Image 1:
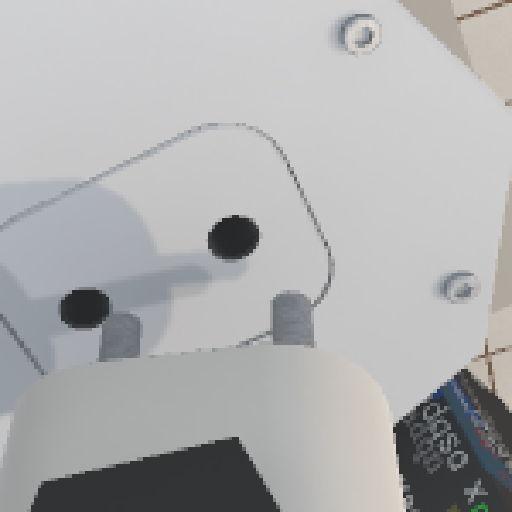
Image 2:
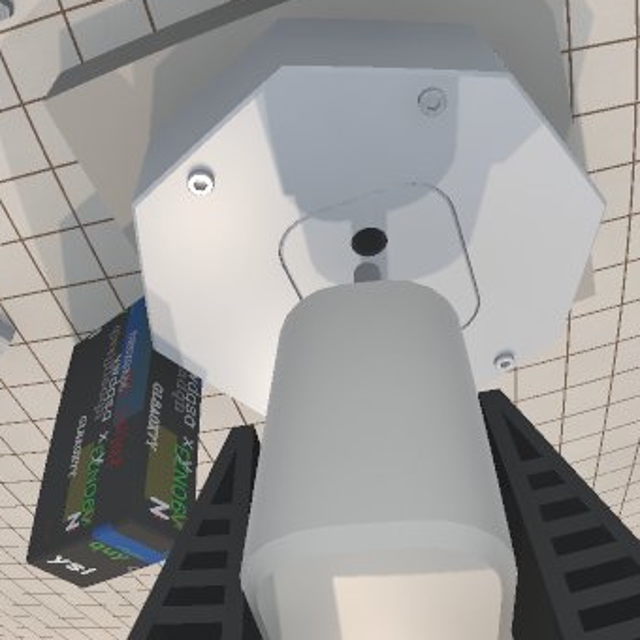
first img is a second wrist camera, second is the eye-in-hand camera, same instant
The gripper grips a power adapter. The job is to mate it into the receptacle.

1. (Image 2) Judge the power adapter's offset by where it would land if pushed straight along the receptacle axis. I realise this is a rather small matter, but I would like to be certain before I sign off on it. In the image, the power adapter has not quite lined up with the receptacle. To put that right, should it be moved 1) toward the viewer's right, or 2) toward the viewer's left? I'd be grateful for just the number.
1
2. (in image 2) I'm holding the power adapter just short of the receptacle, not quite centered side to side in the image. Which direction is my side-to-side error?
Leftward.
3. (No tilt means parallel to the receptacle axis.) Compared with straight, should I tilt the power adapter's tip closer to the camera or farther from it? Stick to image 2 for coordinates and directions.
Closer to the camera.
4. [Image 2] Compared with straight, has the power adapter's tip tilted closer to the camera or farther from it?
Farther from the camera.
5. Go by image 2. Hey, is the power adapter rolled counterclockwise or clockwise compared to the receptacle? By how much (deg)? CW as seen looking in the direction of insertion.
clockwise, 12 deg
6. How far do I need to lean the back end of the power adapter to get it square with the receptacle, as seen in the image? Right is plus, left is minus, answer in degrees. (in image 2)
4°
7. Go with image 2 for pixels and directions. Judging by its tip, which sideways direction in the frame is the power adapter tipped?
Right
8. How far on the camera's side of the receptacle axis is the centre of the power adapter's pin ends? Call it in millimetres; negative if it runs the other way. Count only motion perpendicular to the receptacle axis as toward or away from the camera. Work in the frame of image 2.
-3.7
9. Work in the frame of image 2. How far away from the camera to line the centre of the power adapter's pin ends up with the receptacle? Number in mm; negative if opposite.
-3.7
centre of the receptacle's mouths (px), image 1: [158, 274]
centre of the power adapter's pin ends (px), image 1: [205, 312]
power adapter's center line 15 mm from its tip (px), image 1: [201, 419]
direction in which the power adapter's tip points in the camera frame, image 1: [0.09, -0.62, 0.78]
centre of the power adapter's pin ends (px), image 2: [372, 320]
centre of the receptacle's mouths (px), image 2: [385, 281]
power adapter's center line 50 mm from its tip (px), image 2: [382, 556]
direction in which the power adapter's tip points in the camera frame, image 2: [0.03, -0.37, 0.93]
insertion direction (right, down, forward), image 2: [-0.08, -0.55, 0.83]
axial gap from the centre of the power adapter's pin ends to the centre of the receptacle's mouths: 4.9 mm
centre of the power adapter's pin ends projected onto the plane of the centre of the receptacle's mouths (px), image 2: [369, 301]
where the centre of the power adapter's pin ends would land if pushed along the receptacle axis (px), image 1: [197, 286]
